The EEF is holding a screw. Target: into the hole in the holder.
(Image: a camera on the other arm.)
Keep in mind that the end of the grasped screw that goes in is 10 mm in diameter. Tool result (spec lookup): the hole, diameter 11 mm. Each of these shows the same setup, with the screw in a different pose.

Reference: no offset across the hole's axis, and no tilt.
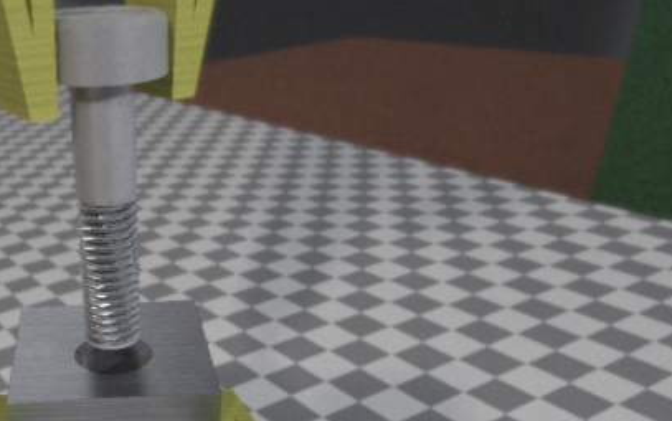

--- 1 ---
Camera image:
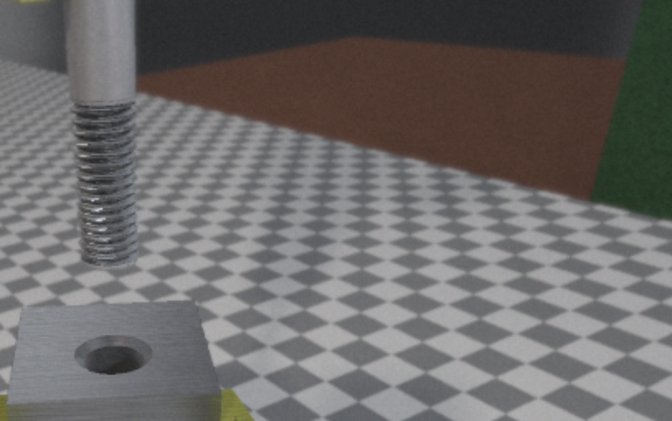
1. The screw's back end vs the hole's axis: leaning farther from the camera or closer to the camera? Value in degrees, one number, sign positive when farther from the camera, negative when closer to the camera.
0.0
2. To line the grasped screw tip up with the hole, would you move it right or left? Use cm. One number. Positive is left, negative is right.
0.0
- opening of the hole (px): x=113, y=353

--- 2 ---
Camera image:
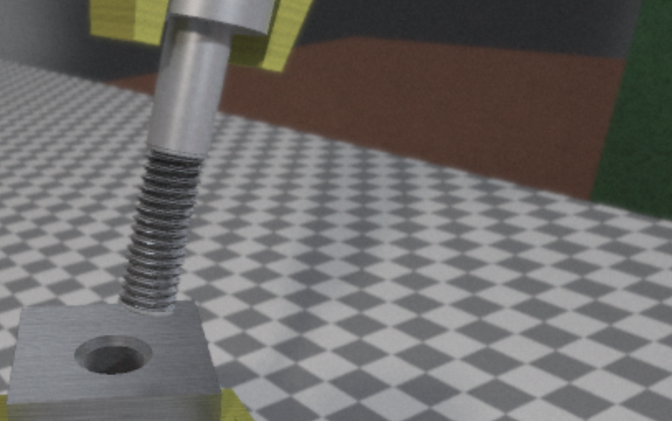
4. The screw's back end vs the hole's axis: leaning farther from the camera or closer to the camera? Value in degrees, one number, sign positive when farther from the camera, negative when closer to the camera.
9.1
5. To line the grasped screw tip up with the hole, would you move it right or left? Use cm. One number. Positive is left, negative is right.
0.6
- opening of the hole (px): x=113, y=353

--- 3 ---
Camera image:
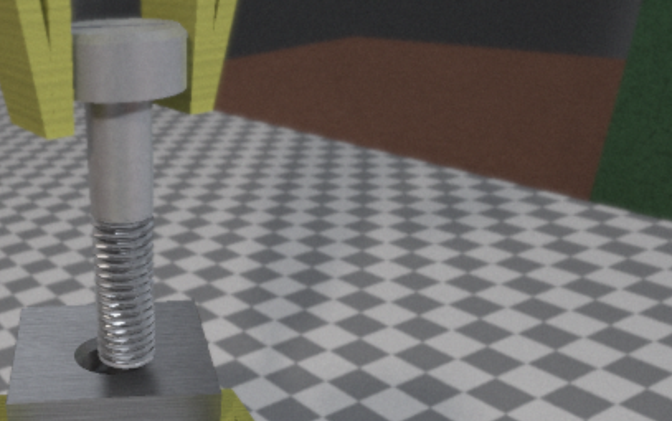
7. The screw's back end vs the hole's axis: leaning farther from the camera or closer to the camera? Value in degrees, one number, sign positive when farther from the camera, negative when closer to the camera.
0.0
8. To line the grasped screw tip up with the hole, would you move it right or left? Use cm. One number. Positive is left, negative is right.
0.2
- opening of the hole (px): x=113, y=353

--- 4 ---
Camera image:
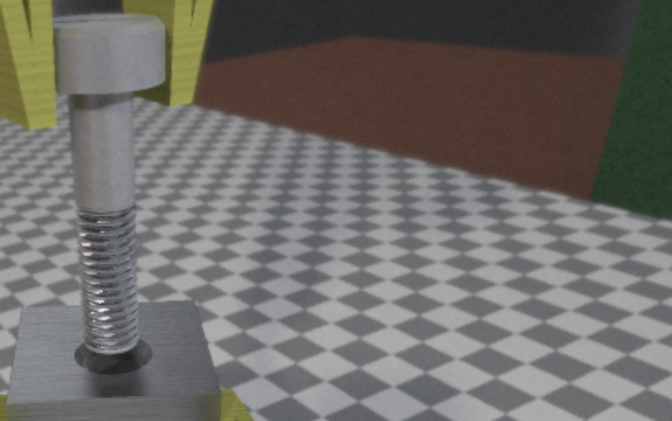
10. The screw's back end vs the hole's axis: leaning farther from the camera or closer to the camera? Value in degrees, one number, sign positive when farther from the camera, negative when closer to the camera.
0.0
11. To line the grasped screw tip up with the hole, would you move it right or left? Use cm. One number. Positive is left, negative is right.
0.0
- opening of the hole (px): x=113, y=353

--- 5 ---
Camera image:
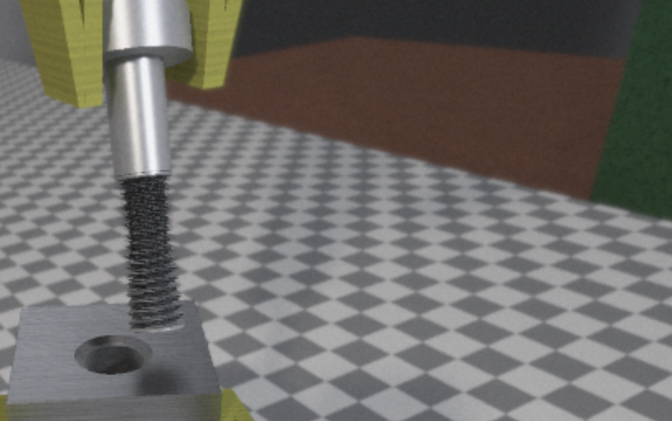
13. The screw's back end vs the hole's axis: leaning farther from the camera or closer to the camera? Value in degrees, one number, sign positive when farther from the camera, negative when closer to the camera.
20.3
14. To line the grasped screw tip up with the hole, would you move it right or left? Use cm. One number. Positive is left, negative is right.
0.8
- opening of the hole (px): x=113, y=353
